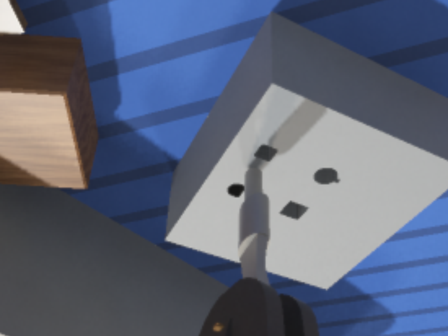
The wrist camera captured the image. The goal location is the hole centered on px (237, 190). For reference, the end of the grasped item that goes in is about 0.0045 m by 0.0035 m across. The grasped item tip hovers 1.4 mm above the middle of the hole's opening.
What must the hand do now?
Tilt the grasped item's tail end 7 deg away from the viewer, pivoting on its leading end. Move the grasped item 4.0 mm to the left and 7.3 mm away from the viewer. Then push it straight in.
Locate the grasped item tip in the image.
(254, 174)
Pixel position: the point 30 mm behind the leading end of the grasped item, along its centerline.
(253, 270)
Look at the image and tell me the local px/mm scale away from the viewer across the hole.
2.7
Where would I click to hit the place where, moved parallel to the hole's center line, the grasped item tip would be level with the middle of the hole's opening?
(254, 170)
